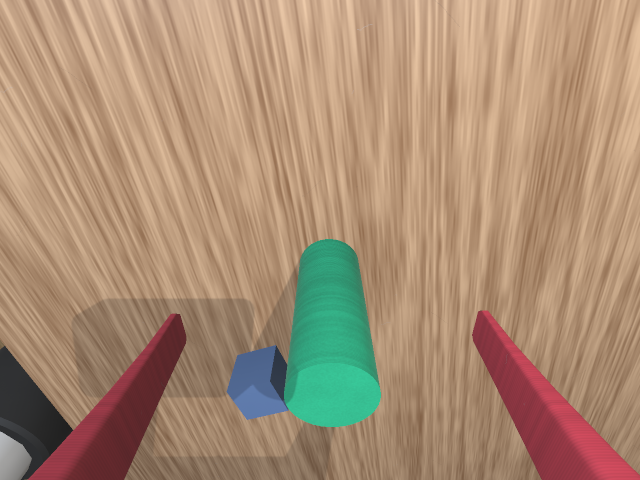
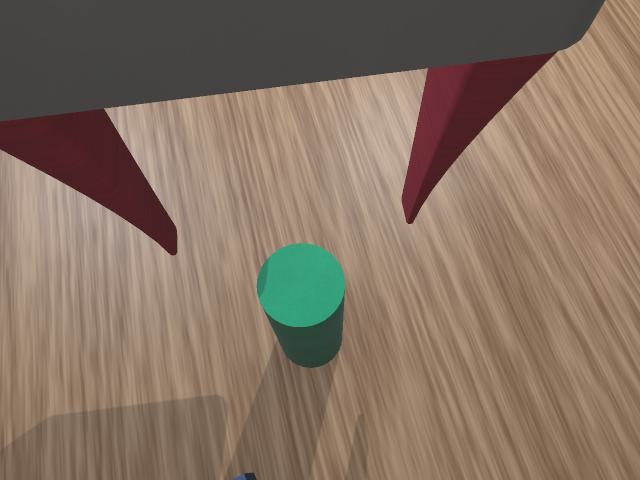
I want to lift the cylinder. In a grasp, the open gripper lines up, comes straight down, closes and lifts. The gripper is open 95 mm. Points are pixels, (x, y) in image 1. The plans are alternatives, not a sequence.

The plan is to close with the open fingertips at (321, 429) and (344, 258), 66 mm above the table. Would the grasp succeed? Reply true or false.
true

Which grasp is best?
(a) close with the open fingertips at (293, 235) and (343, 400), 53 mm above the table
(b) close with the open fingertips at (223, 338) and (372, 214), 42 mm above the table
(a)

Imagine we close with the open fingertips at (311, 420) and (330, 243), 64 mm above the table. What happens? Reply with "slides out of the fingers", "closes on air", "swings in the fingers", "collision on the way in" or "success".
success
